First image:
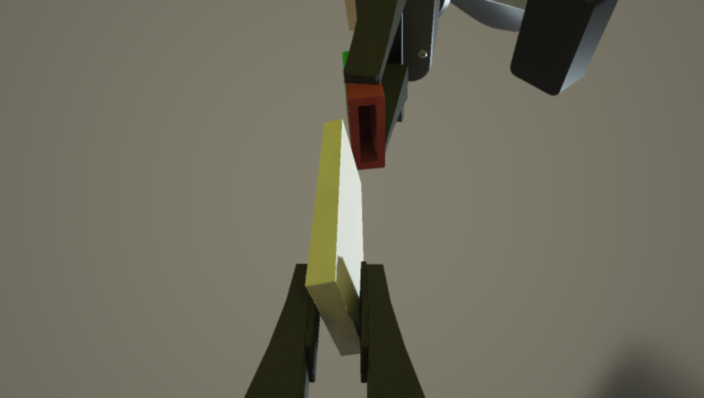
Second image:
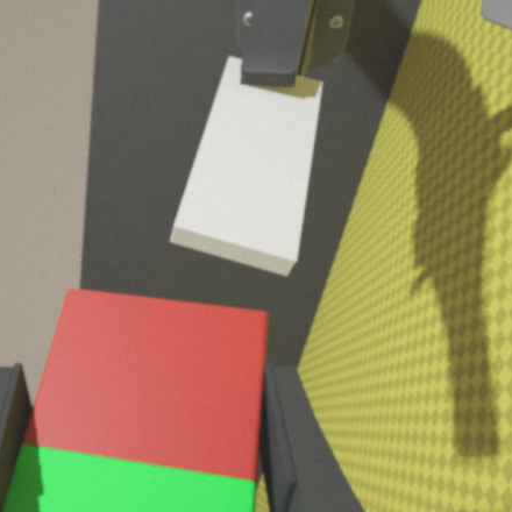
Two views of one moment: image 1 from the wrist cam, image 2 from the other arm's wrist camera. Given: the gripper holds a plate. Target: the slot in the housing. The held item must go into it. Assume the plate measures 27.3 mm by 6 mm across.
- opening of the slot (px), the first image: (368, 136)
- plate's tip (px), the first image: (343, 154)
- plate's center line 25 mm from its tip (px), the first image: (342, 200)
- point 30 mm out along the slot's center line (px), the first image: (376, 184)
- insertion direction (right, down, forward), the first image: [-0.07, -0.69, 0.72]
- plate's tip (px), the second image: (231, 251)
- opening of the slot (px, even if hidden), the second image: (166, 319)
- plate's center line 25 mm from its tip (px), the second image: (249, 174)
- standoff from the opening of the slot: 24 mm
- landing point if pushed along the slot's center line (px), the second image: (220, 350)
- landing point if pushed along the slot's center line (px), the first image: (340, 117)

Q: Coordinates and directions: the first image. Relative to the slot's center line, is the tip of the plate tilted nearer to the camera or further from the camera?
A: further

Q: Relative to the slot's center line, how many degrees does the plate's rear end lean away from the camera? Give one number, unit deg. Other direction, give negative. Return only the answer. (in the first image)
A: -5

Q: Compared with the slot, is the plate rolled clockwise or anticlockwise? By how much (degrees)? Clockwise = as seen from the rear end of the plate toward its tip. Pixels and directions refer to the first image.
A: 10 deg anticlockwise

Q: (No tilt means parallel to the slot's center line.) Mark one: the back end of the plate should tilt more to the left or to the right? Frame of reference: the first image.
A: right

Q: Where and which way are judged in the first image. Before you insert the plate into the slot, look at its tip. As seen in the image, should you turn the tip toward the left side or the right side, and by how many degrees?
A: The left side, 4 degrees

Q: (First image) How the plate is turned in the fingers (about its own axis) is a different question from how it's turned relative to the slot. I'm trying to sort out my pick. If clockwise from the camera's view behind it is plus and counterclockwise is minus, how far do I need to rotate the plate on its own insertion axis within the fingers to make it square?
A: 14°

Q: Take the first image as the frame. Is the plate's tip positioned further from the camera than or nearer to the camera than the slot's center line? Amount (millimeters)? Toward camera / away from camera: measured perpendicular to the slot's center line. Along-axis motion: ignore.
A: 11 mm nearer

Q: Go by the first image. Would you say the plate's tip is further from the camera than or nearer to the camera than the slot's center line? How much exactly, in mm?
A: 11 mm nearer

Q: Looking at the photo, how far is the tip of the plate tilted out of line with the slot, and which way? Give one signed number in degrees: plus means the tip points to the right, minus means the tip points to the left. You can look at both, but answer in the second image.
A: -5°

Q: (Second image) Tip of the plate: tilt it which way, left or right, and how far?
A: 5° to the right
